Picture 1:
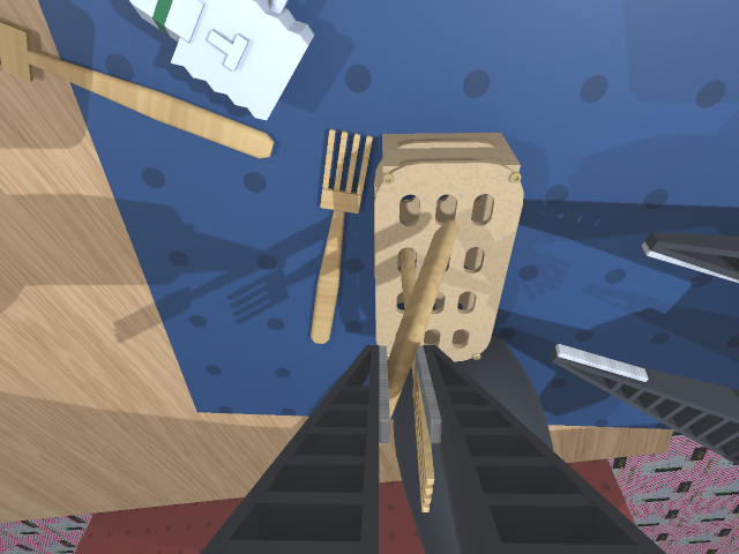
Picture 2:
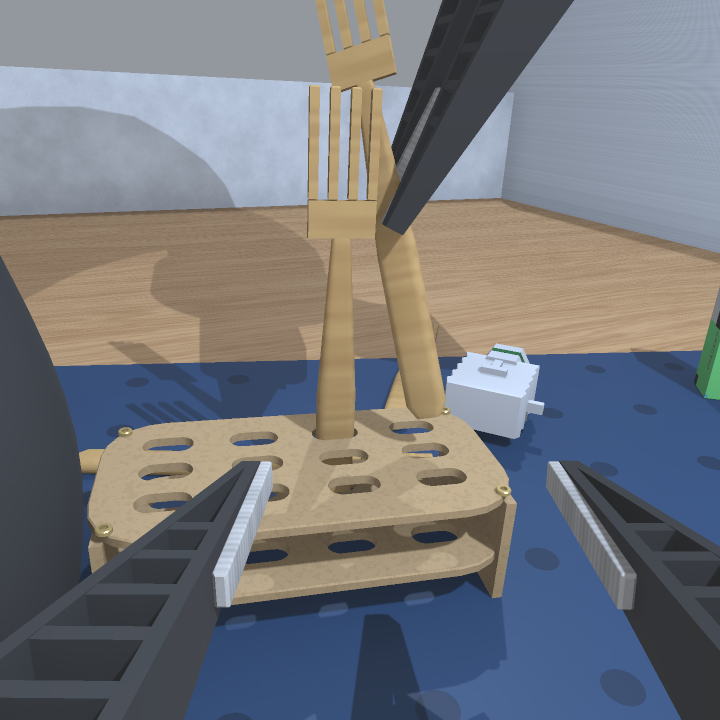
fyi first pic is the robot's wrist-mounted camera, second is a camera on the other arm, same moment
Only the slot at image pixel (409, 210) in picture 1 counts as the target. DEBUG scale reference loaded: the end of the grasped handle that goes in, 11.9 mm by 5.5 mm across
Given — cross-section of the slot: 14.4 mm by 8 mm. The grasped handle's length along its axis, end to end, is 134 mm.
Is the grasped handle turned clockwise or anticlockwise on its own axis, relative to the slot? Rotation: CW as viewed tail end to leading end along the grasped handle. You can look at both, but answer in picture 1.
clockwise
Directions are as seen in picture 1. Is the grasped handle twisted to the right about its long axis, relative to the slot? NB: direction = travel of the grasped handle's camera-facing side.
yes
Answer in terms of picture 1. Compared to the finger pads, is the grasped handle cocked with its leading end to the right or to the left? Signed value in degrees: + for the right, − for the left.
19
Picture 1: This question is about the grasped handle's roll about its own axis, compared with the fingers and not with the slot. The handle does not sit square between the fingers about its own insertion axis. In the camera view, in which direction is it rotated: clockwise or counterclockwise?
Clockwise
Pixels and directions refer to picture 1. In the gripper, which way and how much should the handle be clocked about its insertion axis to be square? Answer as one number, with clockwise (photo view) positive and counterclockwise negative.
-30°
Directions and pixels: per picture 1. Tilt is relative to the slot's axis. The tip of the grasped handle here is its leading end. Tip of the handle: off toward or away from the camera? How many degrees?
Toward, 6°
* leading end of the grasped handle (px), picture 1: [448, 225]
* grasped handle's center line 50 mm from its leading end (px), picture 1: [410, 332]
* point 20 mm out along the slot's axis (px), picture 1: [412, 239]
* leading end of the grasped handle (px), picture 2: [428, 416]
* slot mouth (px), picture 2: [411, 427]
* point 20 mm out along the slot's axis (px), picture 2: [416, 369]
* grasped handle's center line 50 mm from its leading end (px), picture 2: [396, 246]
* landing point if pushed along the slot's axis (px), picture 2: [425, 449]
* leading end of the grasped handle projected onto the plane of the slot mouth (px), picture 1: [444, 210]
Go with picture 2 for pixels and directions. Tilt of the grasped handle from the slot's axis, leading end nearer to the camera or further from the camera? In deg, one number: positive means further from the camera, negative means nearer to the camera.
-15
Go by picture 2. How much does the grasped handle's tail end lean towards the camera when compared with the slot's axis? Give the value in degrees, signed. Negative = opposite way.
-15
